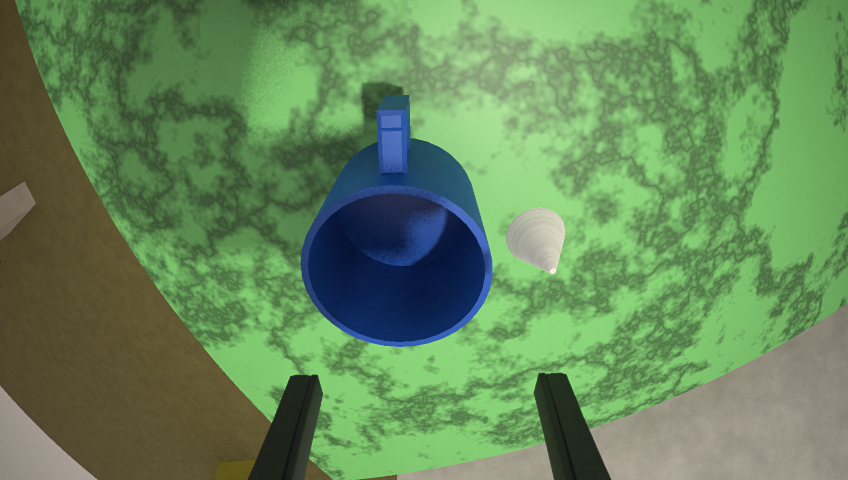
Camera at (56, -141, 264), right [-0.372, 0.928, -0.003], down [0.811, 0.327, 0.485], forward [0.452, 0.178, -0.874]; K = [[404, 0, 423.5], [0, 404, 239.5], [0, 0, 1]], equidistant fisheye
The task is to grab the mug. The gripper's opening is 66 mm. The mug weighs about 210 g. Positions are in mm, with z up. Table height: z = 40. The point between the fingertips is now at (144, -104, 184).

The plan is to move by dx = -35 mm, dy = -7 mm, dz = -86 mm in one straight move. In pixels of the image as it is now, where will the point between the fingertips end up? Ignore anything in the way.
(443, 175)

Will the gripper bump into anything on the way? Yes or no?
Yes
